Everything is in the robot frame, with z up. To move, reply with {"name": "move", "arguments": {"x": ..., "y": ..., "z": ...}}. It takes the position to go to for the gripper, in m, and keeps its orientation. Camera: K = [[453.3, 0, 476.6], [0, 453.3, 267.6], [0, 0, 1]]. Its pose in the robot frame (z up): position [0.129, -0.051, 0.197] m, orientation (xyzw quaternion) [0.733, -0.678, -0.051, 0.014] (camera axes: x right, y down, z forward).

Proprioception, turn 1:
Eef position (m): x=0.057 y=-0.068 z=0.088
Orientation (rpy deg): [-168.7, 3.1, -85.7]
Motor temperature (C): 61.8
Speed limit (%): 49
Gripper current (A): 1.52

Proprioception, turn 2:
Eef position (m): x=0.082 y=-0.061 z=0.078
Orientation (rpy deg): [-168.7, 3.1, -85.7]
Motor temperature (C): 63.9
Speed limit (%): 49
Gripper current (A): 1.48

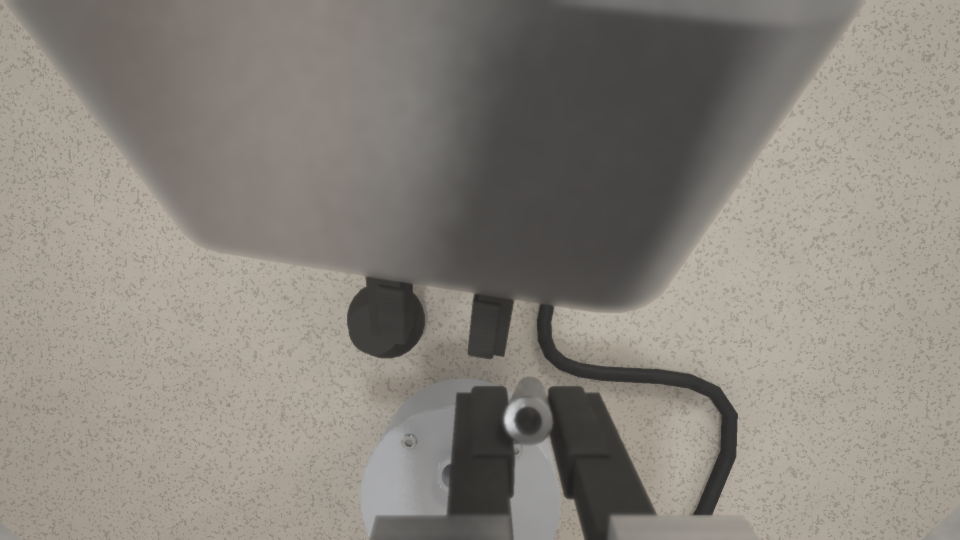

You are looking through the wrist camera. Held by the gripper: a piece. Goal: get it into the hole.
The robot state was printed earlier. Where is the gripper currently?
x=0.082 y=-0.061 z=0.078
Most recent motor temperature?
63.9 C
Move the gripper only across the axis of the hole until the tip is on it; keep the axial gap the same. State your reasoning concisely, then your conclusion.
Now at x=0.082 y=-0.061 z=0.078
Move by x=-0.038 y=0.024 z=0.000
x: 0.082 - 0.038 = 0.044
y: -0.061 + 0.024 = -0.037
z: 0.078 + 0.000 = 0.078
=> {"name": "move", "arguments": {"x": 0.044, "y": -0.037, "z": 0.078}}
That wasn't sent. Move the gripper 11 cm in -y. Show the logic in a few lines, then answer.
Now at x=0.082 y=-0.061 z=0.078
Move by x=0.000 y=-0.110 z=0.000
x: 0.082 + 0.000 = 0.082
y: -0.061 - 0.110 = -0.171
z: 0.078 + 0.000 = 0.078
=> {"name": "move", "arguments": {"x": 0.082, "y": -0.171, "z": 0.078}}
